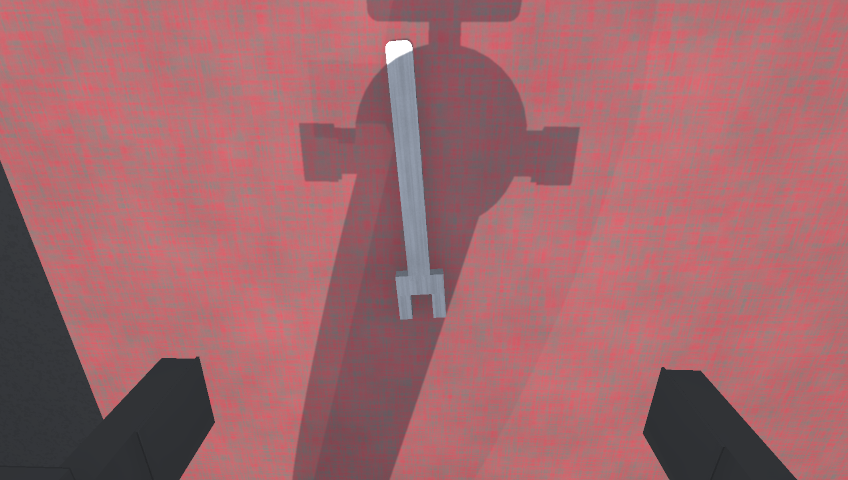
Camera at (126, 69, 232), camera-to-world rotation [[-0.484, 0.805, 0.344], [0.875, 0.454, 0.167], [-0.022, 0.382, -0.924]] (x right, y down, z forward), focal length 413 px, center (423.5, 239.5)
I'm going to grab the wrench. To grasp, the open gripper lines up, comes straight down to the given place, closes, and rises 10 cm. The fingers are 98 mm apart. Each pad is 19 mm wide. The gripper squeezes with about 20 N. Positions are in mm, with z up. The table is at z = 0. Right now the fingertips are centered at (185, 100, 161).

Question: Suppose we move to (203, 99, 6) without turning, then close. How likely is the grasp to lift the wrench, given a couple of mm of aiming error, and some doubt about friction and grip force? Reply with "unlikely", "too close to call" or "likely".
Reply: too close to call

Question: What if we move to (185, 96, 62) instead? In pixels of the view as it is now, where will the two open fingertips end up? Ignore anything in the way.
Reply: (311, 225) and (534, 229)
